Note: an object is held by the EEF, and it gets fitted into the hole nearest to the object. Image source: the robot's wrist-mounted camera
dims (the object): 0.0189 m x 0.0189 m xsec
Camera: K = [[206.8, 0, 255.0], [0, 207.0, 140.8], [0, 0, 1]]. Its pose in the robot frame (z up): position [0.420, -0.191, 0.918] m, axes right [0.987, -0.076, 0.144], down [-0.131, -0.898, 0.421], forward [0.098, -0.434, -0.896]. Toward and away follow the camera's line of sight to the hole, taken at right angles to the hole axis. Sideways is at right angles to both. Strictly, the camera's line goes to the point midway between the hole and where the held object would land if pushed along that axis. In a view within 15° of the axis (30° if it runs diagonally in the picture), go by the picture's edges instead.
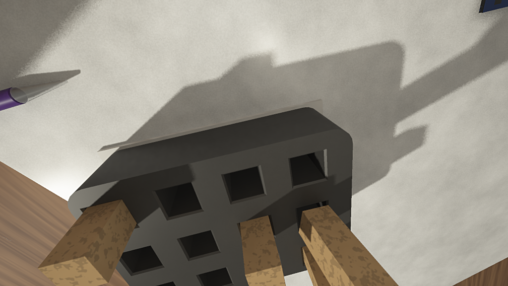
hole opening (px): (312, 216)
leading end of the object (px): (313, 218)
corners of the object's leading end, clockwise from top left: (302, 211), (328, 204), (323, 225), (298, 232)
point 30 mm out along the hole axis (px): (334, 257)
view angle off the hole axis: 50°
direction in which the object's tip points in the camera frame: [-0.31, -0.43, 0.85]
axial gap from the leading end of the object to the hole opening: 3.0 mm
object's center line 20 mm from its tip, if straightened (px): (327, 245)
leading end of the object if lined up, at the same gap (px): (314, 220)
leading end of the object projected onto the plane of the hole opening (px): (311, 215)
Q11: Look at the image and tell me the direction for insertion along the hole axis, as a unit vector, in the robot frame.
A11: [0.00, 0.00, -1.00]
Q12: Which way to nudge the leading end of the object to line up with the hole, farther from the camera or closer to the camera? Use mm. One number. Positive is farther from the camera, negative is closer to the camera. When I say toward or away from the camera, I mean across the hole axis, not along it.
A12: 1.7
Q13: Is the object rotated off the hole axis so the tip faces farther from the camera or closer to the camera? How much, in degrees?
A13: 6° closer
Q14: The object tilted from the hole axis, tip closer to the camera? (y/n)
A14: yes
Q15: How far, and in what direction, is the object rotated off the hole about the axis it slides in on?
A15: 12 degrees clockwise
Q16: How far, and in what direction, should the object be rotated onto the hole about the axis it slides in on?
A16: 12 degrees counterclockwise
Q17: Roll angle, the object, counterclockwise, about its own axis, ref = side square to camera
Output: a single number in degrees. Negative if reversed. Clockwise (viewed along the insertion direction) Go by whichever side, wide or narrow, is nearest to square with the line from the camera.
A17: -33
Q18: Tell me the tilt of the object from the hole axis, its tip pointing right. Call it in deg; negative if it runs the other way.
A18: -8
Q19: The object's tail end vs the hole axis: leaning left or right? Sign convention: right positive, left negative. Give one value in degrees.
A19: 8
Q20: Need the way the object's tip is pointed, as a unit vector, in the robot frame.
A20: [-0.16, 0.04, -0.99]
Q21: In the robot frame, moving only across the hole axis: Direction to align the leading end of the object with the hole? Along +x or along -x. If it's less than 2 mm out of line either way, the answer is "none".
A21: none
